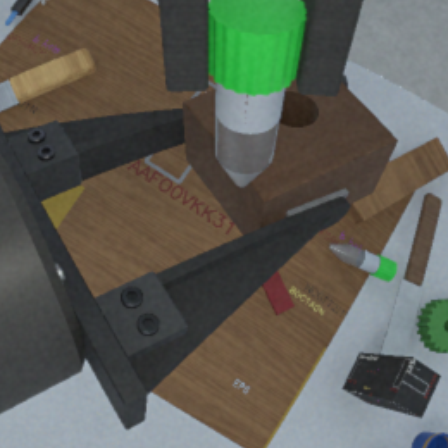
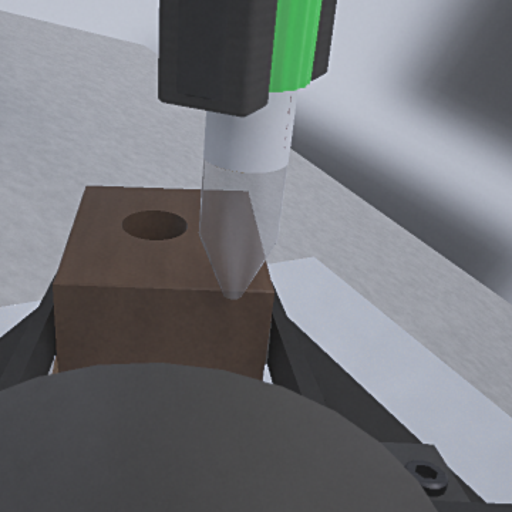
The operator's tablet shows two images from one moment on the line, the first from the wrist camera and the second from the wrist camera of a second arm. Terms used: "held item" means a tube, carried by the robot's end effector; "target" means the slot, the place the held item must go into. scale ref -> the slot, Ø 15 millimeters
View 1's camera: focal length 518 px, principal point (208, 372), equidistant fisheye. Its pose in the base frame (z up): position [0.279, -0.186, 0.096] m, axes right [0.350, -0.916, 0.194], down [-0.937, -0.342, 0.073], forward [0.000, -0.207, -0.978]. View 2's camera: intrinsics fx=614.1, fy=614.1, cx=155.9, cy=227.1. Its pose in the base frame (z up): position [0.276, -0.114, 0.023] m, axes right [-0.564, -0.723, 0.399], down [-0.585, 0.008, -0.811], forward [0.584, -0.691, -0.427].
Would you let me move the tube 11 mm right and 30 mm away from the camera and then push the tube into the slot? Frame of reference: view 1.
Yes. It's already straight, so go ahead.
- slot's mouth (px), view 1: (293, 108)
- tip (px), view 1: (241, 181)
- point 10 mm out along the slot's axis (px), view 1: (298, 84)
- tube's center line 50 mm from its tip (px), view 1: (255, 28)
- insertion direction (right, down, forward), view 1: [0.00, 0.26, 0.97]
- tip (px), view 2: (232, 294)
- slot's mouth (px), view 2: (154, 224)
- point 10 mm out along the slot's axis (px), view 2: (155, 184)
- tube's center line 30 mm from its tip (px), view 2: (247, 140)
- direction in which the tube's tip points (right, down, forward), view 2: [-0.03, 0.89, 0.45]
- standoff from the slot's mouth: 0 mm
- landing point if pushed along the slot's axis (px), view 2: (232, 294)
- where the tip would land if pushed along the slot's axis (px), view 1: (241, 181)
